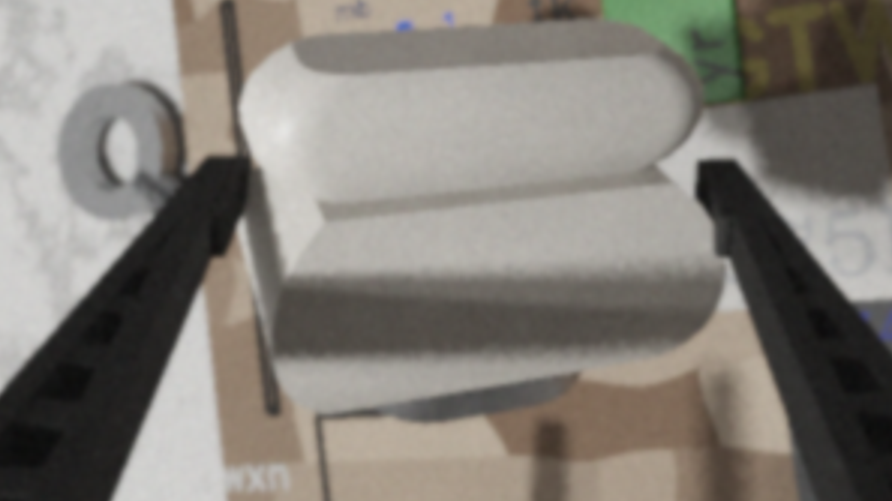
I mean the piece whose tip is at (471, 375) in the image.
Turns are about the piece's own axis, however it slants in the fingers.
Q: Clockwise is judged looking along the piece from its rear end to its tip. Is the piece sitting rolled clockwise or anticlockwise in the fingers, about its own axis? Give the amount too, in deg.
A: 17° anticlockwise
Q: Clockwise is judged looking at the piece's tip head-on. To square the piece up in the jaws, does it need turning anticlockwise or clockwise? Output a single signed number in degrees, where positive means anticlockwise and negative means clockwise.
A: 17
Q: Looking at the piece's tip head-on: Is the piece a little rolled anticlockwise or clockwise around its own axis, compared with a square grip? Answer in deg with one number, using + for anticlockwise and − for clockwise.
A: -17
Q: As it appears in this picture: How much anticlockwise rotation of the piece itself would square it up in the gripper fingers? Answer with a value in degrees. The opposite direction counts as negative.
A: -17
